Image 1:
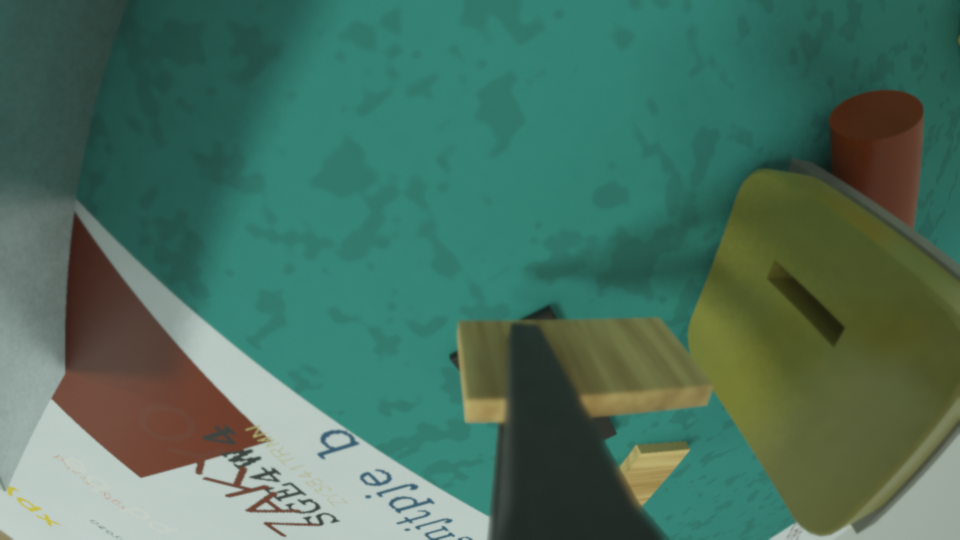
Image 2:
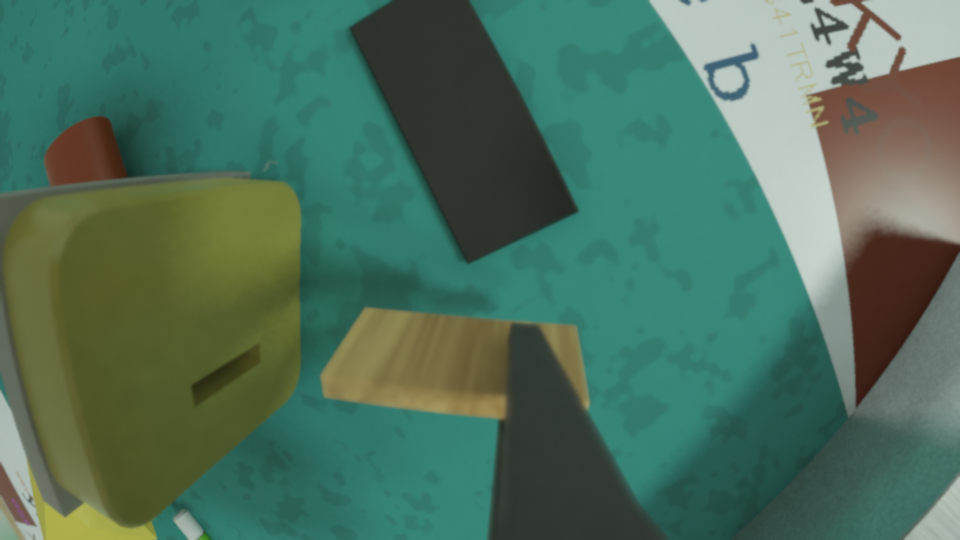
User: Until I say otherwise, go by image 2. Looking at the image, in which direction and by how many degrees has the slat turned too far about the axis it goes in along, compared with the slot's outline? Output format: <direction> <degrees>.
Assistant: counterclockwise 9.5

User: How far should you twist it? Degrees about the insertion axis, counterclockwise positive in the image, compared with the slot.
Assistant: -9.5

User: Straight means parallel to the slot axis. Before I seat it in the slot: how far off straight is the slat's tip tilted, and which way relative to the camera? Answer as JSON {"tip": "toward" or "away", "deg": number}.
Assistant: {"tip": "toward", "deg": 3.2}

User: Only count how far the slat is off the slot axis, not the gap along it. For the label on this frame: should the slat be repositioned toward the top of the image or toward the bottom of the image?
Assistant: Bottom

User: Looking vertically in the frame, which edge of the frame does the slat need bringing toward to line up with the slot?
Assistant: The bottom edge

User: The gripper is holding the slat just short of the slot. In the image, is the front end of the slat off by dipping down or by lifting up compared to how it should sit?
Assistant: down

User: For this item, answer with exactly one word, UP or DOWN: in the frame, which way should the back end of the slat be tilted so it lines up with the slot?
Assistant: DOWN

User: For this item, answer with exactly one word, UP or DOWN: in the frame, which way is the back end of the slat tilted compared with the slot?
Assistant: UP

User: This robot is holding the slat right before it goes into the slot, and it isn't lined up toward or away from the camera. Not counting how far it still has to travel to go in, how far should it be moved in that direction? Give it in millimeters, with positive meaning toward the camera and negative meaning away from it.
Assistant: -6 mm

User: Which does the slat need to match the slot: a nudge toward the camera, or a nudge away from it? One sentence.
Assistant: It needs a nudge away from the camera.

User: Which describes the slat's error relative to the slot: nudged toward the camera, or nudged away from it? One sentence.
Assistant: It's nudged toward the camera.
